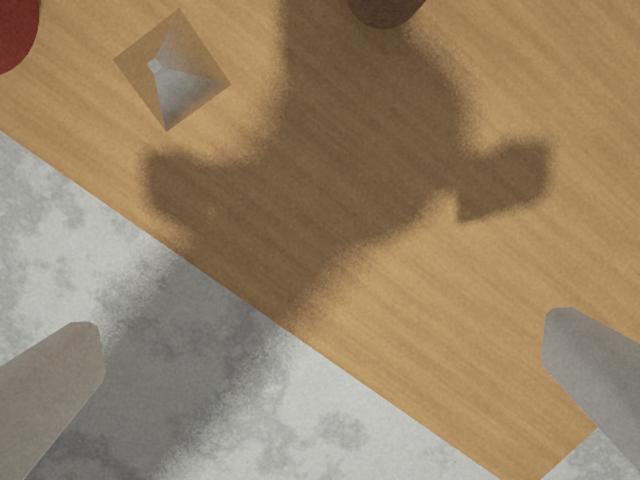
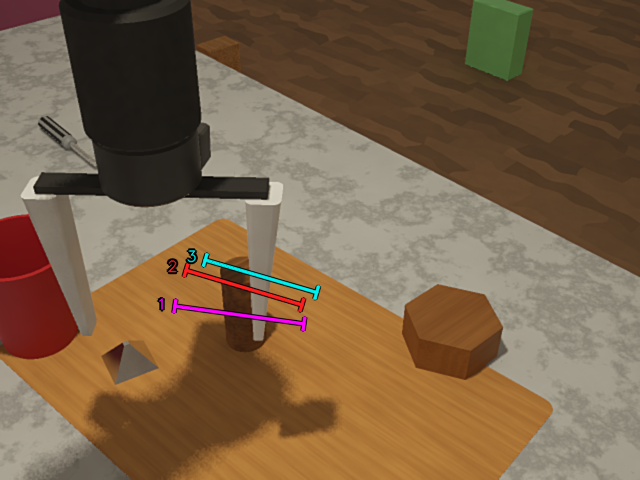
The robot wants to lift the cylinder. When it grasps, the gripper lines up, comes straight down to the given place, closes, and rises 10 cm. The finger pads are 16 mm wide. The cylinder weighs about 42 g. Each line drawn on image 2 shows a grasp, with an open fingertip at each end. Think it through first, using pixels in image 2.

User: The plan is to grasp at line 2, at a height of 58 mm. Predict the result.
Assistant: Open fingertips: (186, 270) and (301, 304)
Way in: clear.
The fingers overlap it by 18 mm from their tips.
Width at the pads: 34 mm
Once gripped, the pads press on it head-on.
Weight: about 42 g
Center of mass: (244, 305), 1 mm horizontally from the middle of where it's gripped
The pads can hold that.
Answer: It's held firmly, and lifts cleanly.
